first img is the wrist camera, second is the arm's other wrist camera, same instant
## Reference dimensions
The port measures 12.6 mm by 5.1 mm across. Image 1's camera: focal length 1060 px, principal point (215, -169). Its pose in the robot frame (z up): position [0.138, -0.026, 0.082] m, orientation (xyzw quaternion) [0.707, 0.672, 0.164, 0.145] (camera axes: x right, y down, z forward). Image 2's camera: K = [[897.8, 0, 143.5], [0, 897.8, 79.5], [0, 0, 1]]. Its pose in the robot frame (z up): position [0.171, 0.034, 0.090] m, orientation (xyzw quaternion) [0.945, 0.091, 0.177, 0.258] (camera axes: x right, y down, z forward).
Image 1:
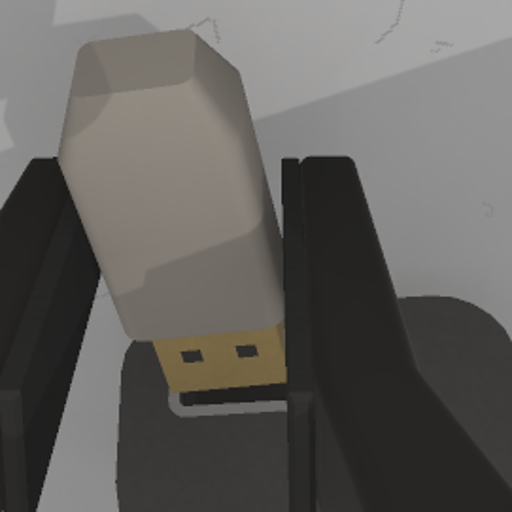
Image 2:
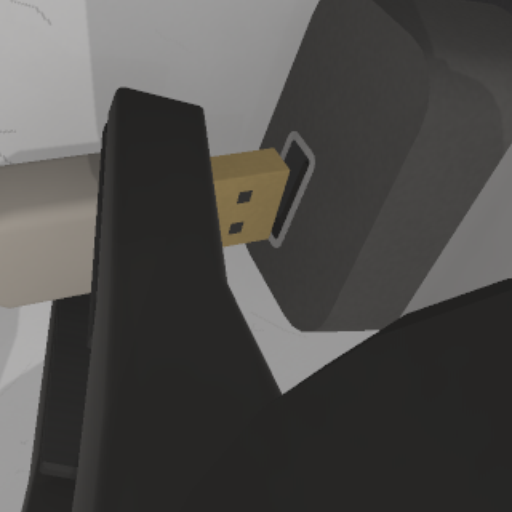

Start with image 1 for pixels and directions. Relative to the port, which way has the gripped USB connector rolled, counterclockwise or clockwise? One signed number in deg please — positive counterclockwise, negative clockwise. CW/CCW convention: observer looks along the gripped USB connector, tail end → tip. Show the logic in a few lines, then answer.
Across its tip, its midline runs from (172, 372) to (291, 361)
Matched to the port, that would run from (172, 377) to (291, 357)
So it's rolled about 4° clockwise
=> -4
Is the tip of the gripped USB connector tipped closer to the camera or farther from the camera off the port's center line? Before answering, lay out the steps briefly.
Tip at (231, 367)
30 mm back along its center line: (164, 156)
If it were straight, that would be at (219, 129)
The difference has a component of 19.5 px closer to the camera
At about 8.05 px/mm, that's 19.5 / 8.05 = 2.4 mm
Its tail end leans asin(2.4 / 30) = 5° that way, so its tip points farther from the camera
=> farther
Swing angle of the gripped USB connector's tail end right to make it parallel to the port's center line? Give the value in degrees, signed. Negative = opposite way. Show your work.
Tip at (231, 367)
30 mm back along its center line: (164, 156)
If it were straight, that would be at (219, 129)
The difference has a component of 55.6 px left
At about 11.63 px/mm, that's 55.6 / 11.63 = 4.8 mm
Its tail end leans asin(4.8 / 30) = 9° that way, so its tip points right
=> 9
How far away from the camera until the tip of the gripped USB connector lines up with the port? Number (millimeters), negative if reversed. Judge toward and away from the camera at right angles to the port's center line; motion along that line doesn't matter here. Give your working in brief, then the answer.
Image 1: tip at (231, 367), port at (243, 379)
Image 2: tip at (272, 193), port at (285, 189)
Let g be the gap along the axis, d the offset away from image 1's camera, and s the offset to the right in image 1
s ≈ -1.1 mm
In image 1 it looks 1.1 mm out along the axis: 0.61 g + 0.79 d + 0.01 s = 1.1
In image 2 it looks 1.6 mm out along the axis: 0.85 g + 0.42 d - 0.32 s = 1.6
Solving: g = 1.3 mm, d = 0.4 mm
=> -0.4
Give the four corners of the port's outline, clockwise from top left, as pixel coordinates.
(179, 360), (303, 353), (309, 398), (179, 406)
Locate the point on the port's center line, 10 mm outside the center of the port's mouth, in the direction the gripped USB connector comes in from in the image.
(239, 307)
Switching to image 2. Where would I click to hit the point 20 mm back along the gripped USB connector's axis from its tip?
(125, 217)
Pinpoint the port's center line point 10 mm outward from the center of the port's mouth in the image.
(214, 186)
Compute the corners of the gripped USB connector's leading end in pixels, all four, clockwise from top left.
(274, 146), (291, 170), (269, 239), (254, 215)
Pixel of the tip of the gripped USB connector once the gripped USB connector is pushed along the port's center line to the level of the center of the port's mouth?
(280, 194)
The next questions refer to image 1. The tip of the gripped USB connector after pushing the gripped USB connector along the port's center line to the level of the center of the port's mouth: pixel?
(231, 375)
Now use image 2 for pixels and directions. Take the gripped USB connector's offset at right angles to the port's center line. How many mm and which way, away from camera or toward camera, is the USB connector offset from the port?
1.1 mm away from the camera.
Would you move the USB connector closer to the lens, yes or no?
Yes
